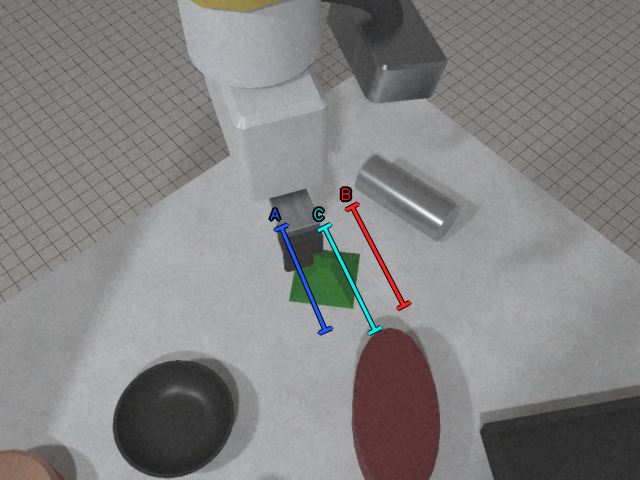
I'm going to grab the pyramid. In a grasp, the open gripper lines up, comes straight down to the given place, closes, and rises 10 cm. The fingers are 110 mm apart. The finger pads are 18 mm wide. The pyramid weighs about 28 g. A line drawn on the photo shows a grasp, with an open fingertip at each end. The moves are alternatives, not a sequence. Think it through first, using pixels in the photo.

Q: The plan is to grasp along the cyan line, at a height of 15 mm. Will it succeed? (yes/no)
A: Open fingertips: (324, 227) and (374, 330)
Way in: clear.
The fingers overlap it by 9 mm from their tips.
They meet a corner or a slope.
That's too steep for friction to hold.
Answer: no

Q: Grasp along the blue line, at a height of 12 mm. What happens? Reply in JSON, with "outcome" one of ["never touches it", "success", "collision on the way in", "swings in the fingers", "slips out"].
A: Open fingertips: (281, 227) and (325, 330)
Way in: clear.
The fingers overlap it by 8 mm from their tips.
They meet a corner or a slope.
That's too steep for friction to hold.
Answer: {"outcome": "slips out"}
